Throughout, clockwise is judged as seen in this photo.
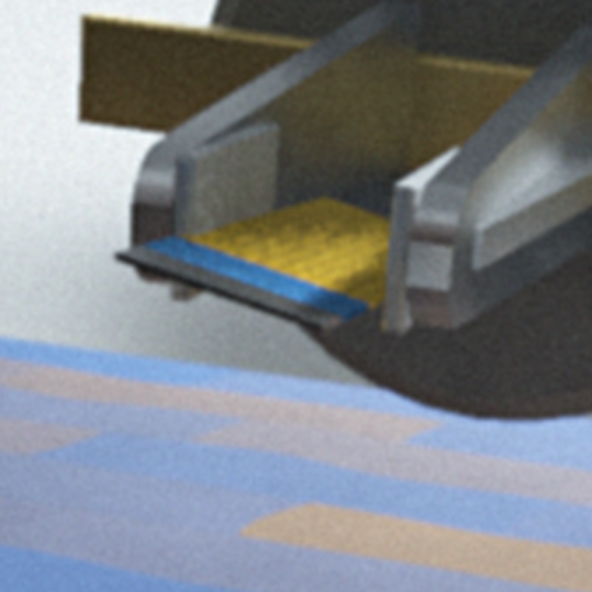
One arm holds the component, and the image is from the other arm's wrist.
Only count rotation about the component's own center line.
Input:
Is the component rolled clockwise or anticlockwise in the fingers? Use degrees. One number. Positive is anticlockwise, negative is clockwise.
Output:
-10.0
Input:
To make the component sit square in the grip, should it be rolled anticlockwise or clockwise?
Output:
anticlockwise
